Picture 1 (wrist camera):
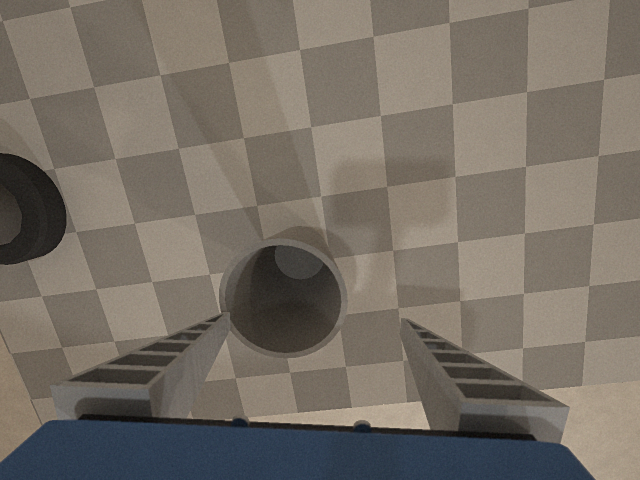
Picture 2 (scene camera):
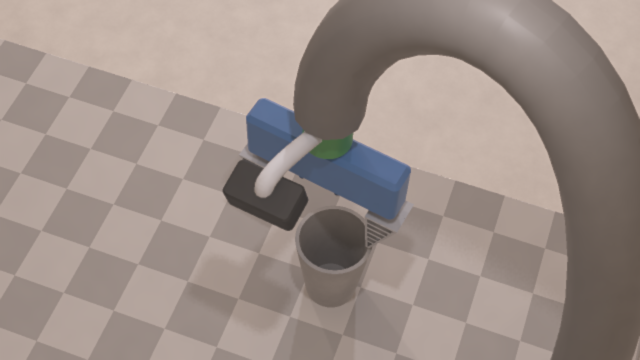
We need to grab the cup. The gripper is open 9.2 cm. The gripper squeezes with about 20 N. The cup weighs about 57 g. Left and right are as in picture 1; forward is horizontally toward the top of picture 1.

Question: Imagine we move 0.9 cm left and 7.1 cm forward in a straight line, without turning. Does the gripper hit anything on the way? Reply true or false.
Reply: false
